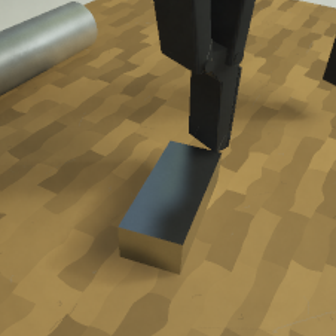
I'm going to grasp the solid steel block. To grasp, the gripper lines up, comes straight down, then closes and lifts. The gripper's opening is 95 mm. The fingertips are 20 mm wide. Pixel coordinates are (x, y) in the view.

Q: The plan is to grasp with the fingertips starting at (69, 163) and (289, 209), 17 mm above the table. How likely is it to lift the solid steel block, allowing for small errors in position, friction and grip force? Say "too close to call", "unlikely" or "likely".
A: too close to call
